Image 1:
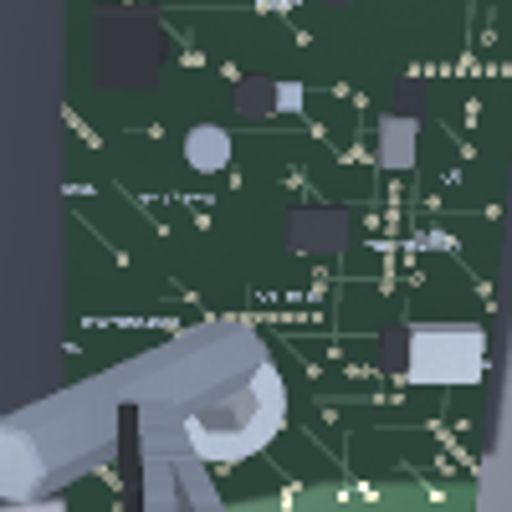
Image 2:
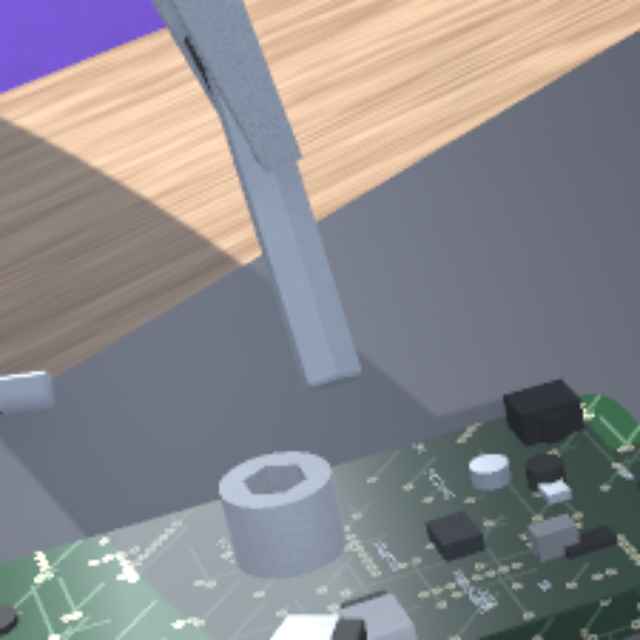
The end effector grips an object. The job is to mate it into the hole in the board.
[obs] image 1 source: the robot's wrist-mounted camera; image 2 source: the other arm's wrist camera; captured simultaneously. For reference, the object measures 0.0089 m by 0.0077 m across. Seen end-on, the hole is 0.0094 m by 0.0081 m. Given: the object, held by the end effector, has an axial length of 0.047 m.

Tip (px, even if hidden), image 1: (234, 351)
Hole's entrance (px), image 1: (224, 405)
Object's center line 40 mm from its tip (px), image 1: (49, 444)
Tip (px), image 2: (334, 383)
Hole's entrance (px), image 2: (274, 479)
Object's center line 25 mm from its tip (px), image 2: (281, 213)
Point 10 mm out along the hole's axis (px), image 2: (260, 417)
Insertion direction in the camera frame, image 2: [0.07, 0.83, 0.55]
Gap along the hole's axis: 11.7 mm
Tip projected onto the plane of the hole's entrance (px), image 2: (349, 456)
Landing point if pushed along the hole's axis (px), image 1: (224, 323)
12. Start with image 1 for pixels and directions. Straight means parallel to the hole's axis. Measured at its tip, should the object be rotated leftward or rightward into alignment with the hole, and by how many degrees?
Leftward, 32°
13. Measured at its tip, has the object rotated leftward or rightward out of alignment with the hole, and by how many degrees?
Rightward, 32°
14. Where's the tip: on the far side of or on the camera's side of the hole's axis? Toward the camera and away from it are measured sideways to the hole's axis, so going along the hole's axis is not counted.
Camera's side
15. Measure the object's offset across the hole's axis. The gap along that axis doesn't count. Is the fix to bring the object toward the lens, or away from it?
Away from the lens, 10.7 mm.
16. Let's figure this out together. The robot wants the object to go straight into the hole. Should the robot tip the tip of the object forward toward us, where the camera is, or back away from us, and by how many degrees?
Forward toward us, 14 degrees.
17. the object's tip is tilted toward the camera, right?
no
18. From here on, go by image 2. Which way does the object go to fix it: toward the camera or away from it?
Toward the camera, 2.5 mm.
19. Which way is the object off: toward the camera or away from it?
Away from the camera, 2.5 mm.
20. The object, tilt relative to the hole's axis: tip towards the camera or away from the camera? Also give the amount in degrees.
Towards, 34°
